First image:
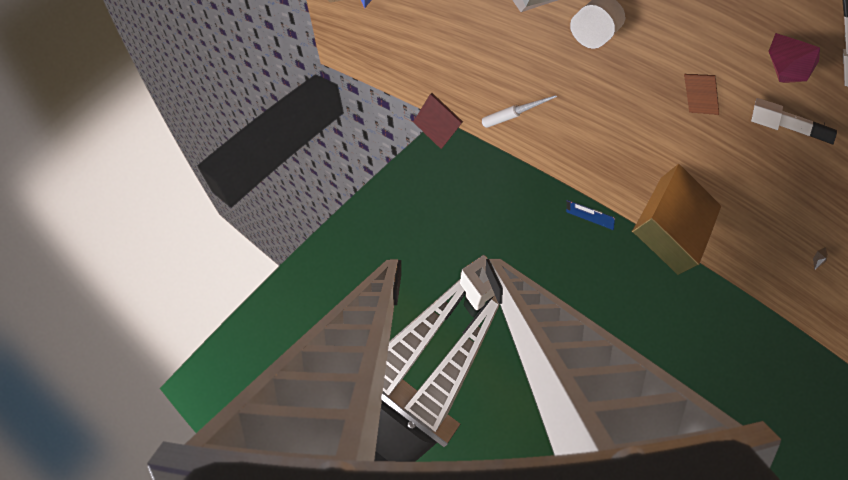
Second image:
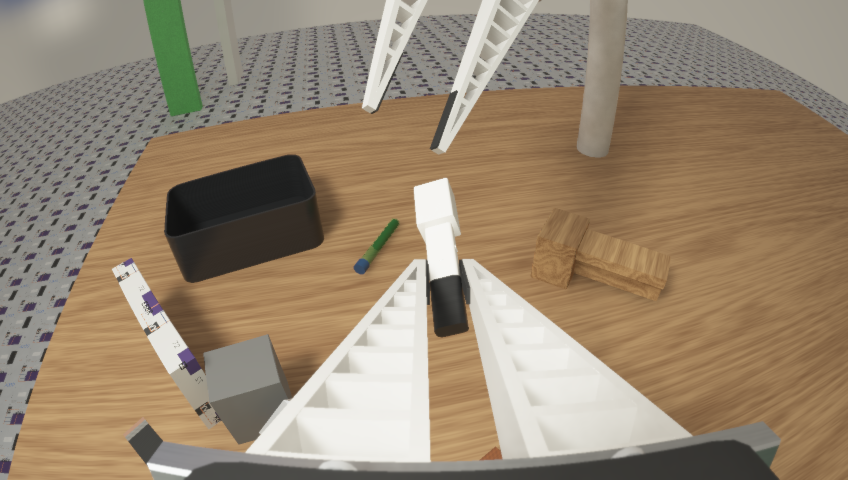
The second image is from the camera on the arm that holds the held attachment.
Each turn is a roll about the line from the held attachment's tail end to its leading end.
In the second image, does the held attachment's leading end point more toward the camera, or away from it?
away

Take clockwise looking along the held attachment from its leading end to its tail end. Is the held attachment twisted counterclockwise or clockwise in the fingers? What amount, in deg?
clockwise, 18 degrees

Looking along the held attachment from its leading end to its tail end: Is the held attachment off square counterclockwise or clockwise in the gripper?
clockwise
